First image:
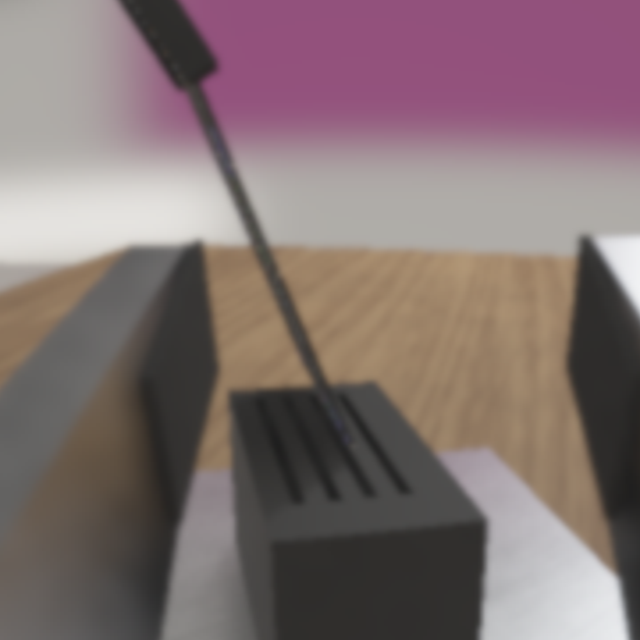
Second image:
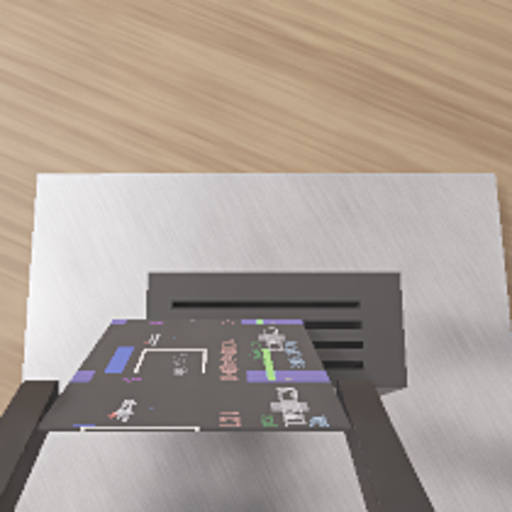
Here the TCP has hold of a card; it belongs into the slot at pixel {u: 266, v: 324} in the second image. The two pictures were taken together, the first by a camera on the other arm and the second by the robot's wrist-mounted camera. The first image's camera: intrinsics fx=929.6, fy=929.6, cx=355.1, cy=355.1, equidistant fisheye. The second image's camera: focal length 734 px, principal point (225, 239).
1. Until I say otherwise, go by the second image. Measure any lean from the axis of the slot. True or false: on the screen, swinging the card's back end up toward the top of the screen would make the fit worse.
False
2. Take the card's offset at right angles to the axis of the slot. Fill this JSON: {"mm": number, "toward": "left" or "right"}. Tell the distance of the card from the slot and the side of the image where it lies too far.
{"mm": 17.1, "toward": "left"}
